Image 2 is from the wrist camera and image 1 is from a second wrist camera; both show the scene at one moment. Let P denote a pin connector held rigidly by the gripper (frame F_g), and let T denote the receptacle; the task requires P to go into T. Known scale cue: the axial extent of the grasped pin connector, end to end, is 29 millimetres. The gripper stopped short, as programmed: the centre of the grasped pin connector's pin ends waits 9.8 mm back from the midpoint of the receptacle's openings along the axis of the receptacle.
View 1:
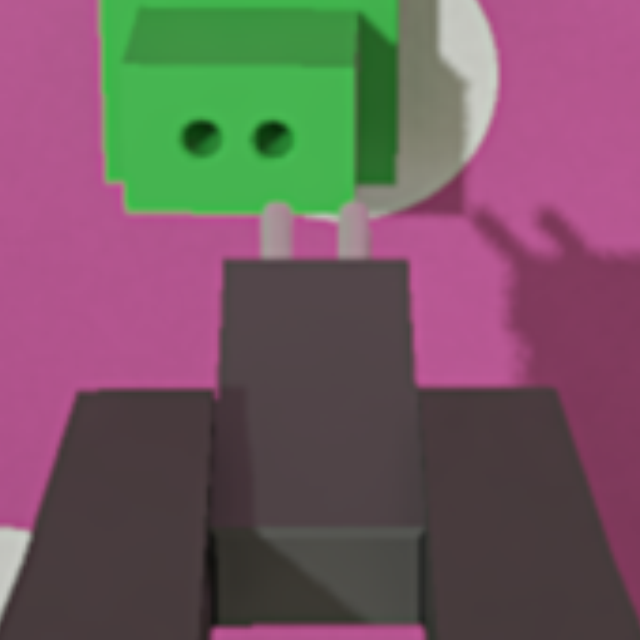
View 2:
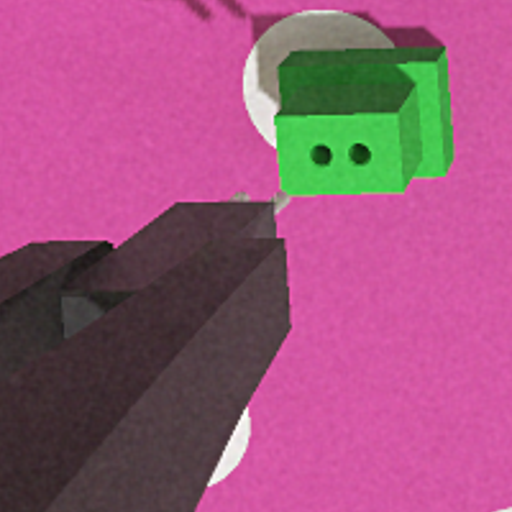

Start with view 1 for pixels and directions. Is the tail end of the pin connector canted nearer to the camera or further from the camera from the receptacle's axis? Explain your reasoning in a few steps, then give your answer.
If it were straight, the pin connector would be seen about 23° from end-on
It's seen about 28° from end-on
Its tail end leans 28 - 23 = 5° further from the camera, so its tip points nearer to the camera
=> Further

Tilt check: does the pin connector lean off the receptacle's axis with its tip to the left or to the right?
Left

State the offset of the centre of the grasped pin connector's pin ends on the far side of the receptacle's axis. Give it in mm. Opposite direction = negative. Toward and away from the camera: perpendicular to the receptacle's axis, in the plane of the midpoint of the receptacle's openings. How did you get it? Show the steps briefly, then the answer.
View 1: tip at (315, 215), receptacle at (238, 140)
View 2: tip at (262, 198), receptacle at (339, 154)
Let g be the gap along the axis, d the offset away from view 1's camera, and s the offset to the right in view 1
s ≈ 4.1 mm
In view 1 it looks 2.7 mm out along the axis: 0.36 g + 0.93 d - 0.04 s = 2.7
In view 2 it looks 6.5 mm out along the axis: 0.42 g - 0.8 d + 0.44 s = 6.5
Solving: g = 9.8 mm, d = -0.7 mm
=> -0.7

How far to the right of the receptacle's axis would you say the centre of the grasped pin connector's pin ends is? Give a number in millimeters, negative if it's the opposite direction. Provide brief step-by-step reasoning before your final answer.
Tip at (315, 215), receptacle at (238, 140)
Gap along the axis ≈ 9.8 mm
Pushed straight in, it lands at (324, 138)
Its miss has a component of 84.9 px to the right
Scale that way ≈ 20.51 px/mm
Offset = 84.9 / 20.51 = 4.1 mm
=> +4.1
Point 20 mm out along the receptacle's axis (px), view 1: (207, 309)
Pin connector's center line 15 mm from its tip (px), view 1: (316, 384)
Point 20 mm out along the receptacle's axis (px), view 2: (277, 243)
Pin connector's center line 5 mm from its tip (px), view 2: (241, 216)
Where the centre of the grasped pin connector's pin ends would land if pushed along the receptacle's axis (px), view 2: (293, 158)

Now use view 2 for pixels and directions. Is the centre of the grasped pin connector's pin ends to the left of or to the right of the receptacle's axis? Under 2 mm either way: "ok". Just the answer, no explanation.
Left

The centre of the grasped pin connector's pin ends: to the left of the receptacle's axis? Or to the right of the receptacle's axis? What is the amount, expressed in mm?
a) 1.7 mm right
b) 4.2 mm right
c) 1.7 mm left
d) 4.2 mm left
d
